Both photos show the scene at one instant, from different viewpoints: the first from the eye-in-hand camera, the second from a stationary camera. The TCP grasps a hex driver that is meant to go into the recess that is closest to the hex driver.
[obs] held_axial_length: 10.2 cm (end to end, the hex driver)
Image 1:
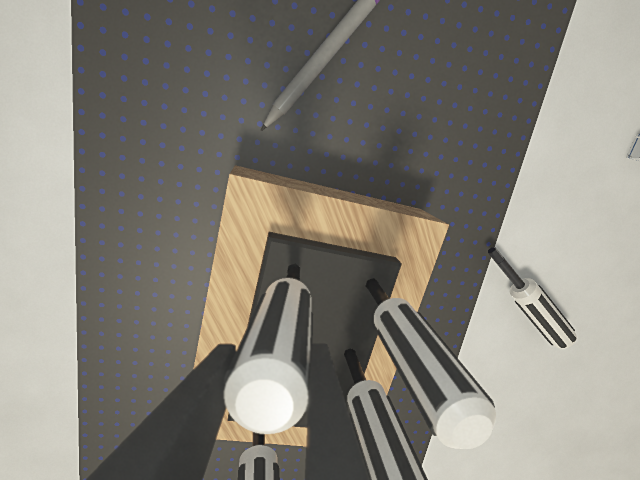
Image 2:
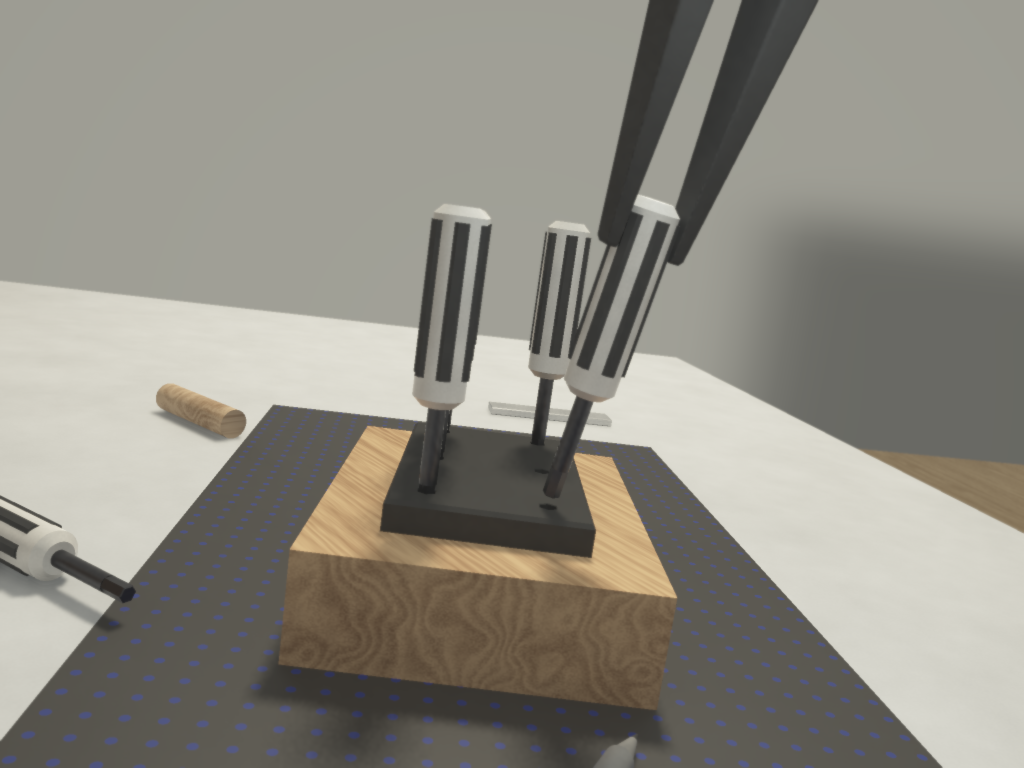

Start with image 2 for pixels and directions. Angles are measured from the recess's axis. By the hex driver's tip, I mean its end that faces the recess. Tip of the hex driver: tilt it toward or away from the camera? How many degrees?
Toward, 4°
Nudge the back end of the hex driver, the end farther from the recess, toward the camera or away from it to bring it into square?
Away from it
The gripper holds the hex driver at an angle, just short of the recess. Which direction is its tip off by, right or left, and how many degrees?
Left, 10 degrees
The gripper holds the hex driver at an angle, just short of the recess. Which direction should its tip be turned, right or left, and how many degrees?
Right, 10 degrees
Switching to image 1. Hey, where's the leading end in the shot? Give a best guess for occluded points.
(294,272)
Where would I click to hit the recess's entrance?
(293,270)
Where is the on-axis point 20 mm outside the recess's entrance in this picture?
(297,287)
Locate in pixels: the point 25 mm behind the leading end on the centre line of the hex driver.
(290,288)
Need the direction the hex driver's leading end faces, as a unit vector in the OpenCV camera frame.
[0.00, -0.18, 0.98]
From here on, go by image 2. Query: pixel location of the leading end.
(550,494)
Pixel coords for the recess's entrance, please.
(548,506)
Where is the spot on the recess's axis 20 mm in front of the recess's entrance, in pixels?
(556,449)
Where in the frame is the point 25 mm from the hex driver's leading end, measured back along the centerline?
(574,428)
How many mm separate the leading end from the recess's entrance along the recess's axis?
4.4 mm
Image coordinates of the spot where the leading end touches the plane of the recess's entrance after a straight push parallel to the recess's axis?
(548,507)
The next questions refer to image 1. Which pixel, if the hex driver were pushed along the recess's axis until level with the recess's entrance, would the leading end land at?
(293,269)
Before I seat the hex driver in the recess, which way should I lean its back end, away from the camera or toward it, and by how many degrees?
Away from the camera, by 9 degrees.
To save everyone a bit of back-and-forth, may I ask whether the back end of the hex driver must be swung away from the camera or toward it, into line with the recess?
Away
